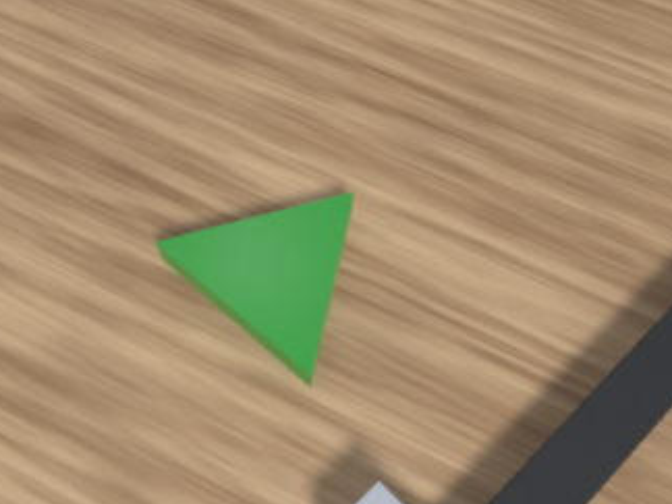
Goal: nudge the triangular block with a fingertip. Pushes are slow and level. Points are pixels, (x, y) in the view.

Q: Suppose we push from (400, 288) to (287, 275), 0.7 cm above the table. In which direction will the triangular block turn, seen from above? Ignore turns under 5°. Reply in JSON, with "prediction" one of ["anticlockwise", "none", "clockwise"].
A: {"prediction": "none"}

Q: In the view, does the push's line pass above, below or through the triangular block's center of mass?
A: Through it

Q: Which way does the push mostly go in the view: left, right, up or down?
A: left
